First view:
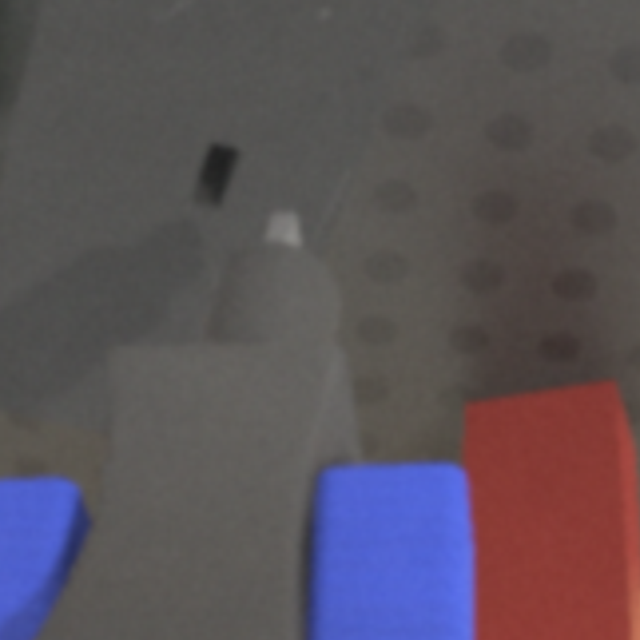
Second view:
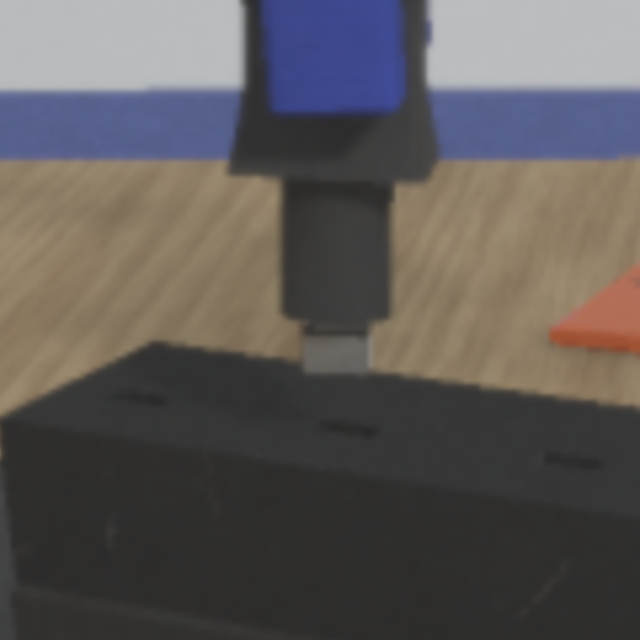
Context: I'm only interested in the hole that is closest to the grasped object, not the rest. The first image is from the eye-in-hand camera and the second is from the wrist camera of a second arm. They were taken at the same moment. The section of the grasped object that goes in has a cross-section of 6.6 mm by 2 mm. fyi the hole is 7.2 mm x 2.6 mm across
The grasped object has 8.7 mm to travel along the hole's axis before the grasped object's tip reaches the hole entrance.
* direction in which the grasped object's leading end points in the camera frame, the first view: [0.05, -0.77, 0.64]
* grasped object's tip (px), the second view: (335, 371)
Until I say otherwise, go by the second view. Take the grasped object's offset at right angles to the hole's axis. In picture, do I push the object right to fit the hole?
Yes
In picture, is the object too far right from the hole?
No
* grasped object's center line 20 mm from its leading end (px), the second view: (336, 174)
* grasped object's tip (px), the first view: (288, 243)
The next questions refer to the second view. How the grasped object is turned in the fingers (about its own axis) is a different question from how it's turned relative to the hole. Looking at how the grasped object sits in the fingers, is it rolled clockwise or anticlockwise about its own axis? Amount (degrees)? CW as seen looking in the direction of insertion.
0°
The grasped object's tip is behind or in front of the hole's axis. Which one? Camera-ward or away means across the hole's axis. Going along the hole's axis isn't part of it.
in front
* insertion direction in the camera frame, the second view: [0.01, 0.93, 0.36]
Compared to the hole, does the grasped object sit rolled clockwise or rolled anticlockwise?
anticlockwise
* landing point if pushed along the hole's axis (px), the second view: (341, 451)
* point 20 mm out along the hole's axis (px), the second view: (334, 244)
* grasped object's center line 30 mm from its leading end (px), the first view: (225, 543)
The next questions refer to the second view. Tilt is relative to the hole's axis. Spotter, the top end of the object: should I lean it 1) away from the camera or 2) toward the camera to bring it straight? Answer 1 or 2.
2
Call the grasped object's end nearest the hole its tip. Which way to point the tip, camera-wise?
Away from the camera.
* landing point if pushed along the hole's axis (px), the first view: (296, 169)
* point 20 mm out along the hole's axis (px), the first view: (187, 357)
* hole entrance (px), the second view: (347, 428)
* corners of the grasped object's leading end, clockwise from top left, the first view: (270, 211), (295, 211), (306, 274), (281, 275)
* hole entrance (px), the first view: (215, 176)
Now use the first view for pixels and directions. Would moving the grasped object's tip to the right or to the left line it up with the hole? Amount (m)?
left, 0.0066 m
